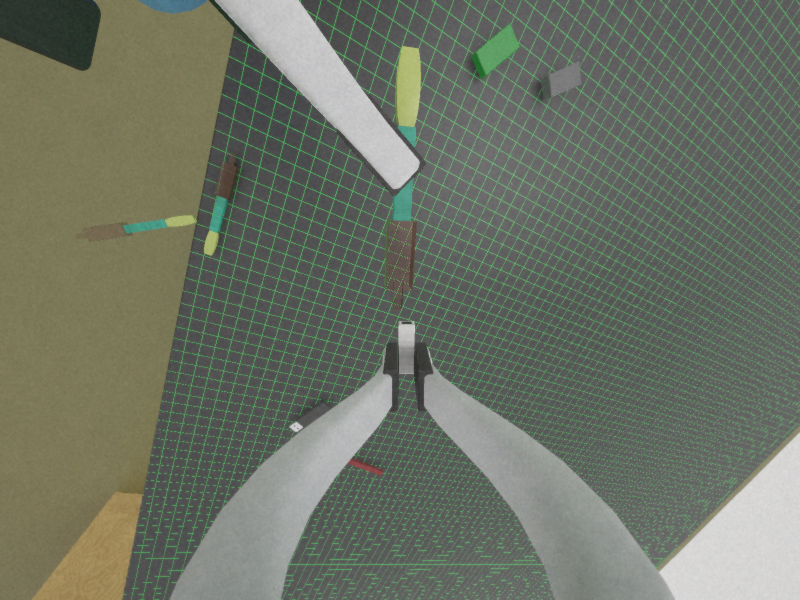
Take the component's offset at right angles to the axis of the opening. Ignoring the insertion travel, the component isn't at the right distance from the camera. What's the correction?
Bring it closer to the camera.
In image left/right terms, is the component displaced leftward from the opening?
Yes
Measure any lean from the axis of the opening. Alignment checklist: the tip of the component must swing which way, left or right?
right
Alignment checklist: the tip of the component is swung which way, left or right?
left
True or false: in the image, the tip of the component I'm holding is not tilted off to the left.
False
